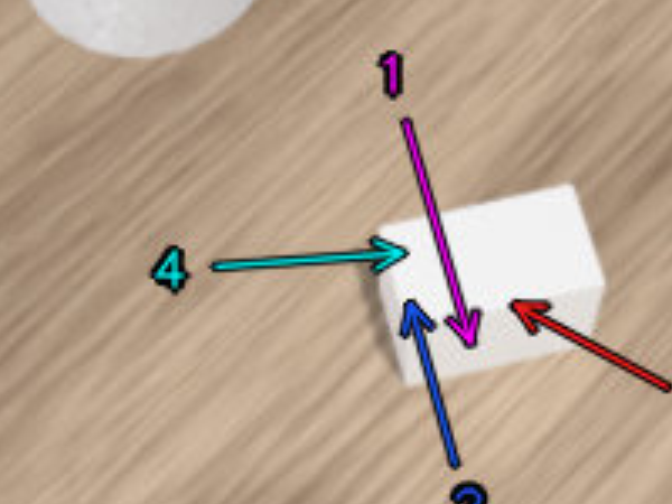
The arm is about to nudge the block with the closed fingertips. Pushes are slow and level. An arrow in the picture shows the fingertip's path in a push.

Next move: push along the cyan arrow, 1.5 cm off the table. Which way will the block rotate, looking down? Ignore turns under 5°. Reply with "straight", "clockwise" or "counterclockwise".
clockwise
